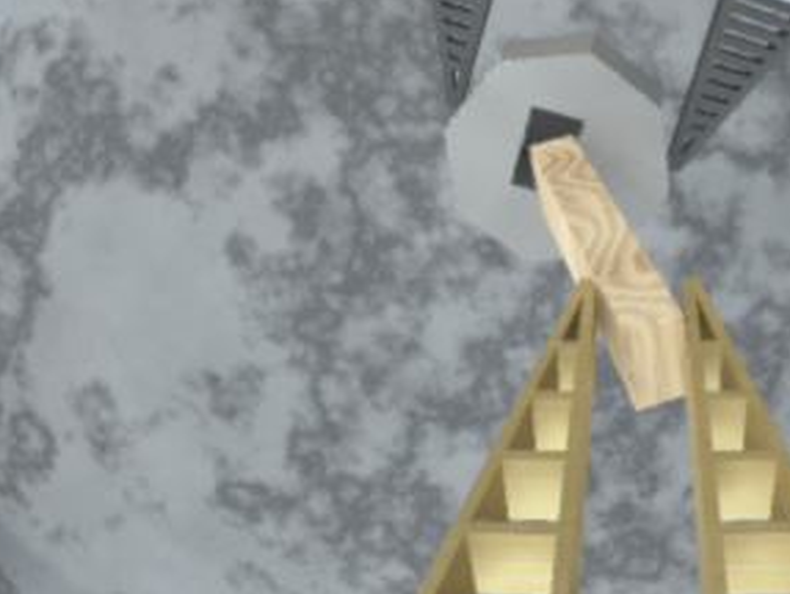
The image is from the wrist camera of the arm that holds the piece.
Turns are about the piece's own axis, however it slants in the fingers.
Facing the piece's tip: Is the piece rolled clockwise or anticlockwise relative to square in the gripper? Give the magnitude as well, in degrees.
7 degrees clockwise
